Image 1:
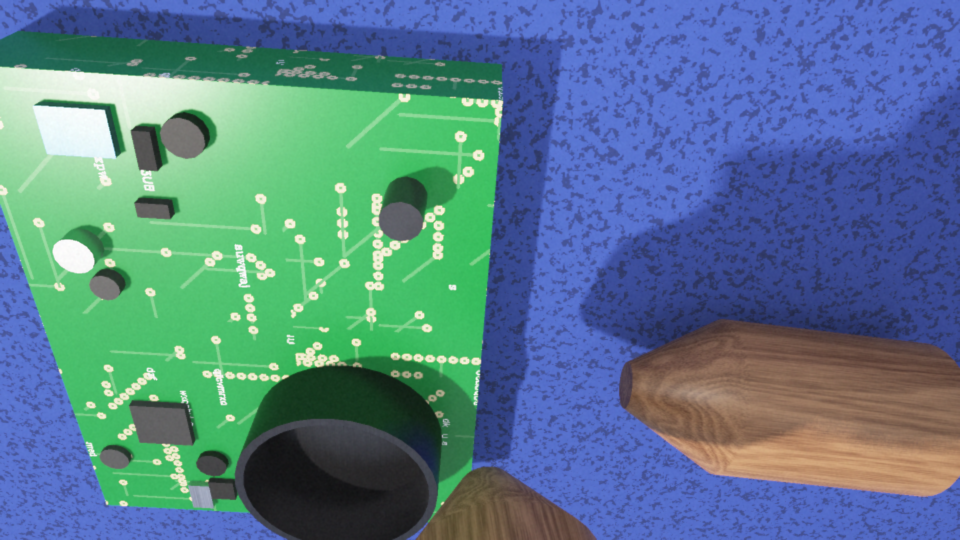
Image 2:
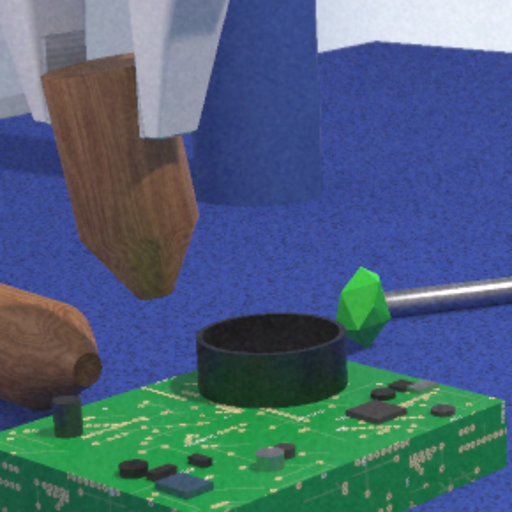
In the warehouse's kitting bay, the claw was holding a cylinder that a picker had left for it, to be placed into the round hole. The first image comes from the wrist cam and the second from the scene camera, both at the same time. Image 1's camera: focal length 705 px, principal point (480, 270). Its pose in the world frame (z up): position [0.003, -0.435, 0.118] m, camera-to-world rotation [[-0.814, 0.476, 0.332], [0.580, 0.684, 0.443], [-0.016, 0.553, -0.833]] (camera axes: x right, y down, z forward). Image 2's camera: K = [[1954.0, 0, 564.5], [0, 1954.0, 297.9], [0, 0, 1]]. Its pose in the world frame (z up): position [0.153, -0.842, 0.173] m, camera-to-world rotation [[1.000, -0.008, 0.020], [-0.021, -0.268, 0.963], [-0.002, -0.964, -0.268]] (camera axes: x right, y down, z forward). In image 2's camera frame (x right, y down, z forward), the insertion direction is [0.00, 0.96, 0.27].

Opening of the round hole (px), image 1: (336, 490)
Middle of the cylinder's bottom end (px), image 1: (486, 487)
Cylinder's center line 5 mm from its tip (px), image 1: (489, 509)
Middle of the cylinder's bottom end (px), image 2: (155, 294)
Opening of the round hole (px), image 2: (271, 332)
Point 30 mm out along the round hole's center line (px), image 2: (266, 217)
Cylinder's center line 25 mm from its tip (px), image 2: (133, 200)
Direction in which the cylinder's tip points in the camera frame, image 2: [0.16, 0.95, 0.28]
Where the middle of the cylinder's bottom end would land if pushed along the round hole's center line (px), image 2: (157, 326)
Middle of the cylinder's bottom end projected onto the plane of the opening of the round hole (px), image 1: (486, 447)
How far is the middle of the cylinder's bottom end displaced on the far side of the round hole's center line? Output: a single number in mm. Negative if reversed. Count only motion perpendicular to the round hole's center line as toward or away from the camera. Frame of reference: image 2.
11
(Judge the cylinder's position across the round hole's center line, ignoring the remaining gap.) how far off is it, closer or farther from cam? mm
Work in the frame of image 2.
farther, 11 mm
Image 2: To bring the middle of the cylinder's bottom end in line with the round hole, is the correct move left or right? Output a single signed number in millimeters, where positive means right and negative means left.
28
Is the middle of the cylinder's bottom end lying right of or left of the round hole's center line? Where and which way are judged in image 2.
Left
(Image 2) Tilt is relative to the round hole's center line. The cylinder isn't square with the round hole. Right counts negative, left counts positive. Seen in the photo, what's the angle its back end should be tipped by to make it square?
-9.3°
